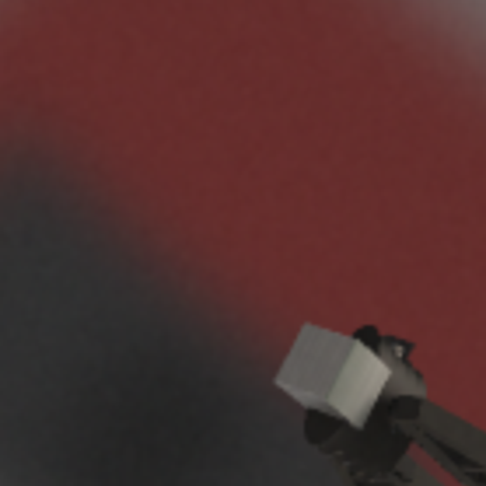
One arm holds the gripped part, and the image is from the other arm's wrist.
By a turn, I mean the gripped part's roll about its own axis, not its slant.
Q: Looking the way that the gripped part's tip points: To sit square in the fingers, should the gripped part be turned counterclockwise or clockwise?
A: Clockwise
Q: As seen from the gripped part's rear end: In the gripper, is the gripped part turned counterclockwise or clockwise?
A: Counterclockwise
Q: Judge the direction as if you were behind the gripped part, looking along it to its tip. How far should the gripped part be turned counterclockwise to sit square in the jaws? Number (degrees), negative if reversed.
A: -17
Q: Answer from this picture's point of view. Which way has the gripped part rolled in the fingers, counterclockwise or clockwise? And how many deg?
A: Clockwise, 17°
